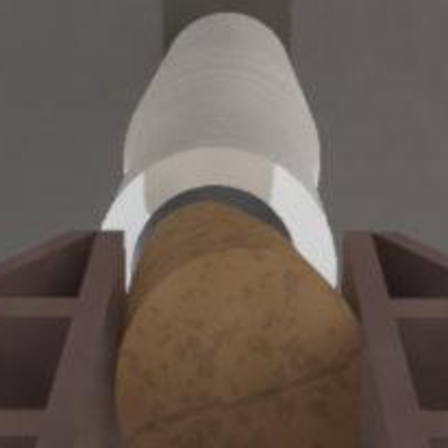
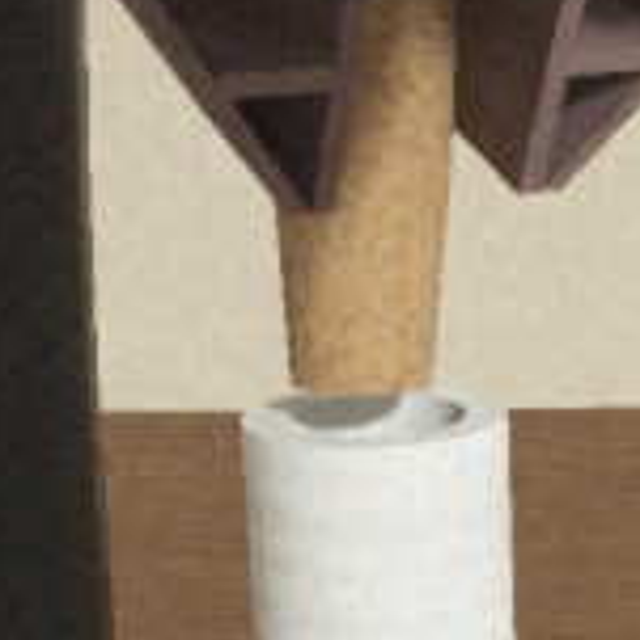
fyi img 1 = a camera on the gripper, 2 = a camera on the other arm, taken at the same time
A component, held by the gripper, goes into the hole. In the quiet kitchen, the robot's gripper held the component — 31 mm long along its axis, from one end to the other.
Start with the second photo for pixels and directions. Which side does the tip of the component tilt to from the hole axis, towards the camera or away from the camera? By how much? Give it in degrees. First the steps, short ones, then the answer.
If it were straight, the component would be seen about 77° from end-on
It's seen about 83° from end-on
Its rear end leans 83 - 77 = 6° away from the camera, so its tip points towards the camera
Final answer: Towards, 6 degrees

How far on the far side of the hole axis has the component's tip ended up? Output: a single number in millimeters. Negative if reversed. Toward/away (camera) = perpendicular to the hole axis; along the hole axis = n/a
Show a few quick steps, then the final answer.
The second photo: tip at (361, 385), hole at (374, 414)
The first photo: tip at (206, 269), hole at (214, 271)
Let g be the gap along the axis, d the offset away from the second photo's camera, and s the offset to the right in the second photo
s ≈ -0.8 mm
In the second photo it looks 2.1 mm out along the axis: 0.97 g + 0.24 d = 2.1
In the first photo it looks -0.1 mm out along the axis: 0.26 g - 0.91 d + 0.32 s = -0.1
Solving: g = 2.1 mm, d = 0.4 mm
Final answer: 0.4

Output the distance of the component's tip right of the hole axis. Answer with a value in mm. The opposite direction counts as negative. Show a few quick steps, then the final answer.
Tip at (361, 385), hole at (374, 414)
Gap along the axis ≈ 2.1 mm
Pushed straight in, it lands at (362, 413)
Its miss has a component of 11.9 px left
Scale that way ≈ 14.04 px/mm
Offset = 11.9 / 14.04 = 0.8 mm
Final answer: -0.8

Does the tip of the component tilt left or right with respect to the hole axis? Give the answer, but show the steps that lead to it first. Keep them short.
Tip at (361, 385)
20 mm back along its center line: (361, 99)
If it were straight, that would be at (347, 101)
The difference has a component of 14.5 px right
At about 14.56 px/mm, that's 14.5 / 14.56 = 1.0 mm
Its rear end leans asin(1.0 / 20) = 3° that way, so its tip points left
Final answer: Left
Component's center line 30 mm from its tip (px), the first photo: (242, 378)
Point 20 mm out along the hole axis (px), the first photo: (209, 360)
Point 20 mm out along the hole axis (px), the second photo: (360, 132)
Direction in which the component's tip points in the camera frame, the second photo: [-0.03, 0.97, 0.23]
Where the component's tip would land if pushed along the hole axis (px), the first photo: (206, 262)
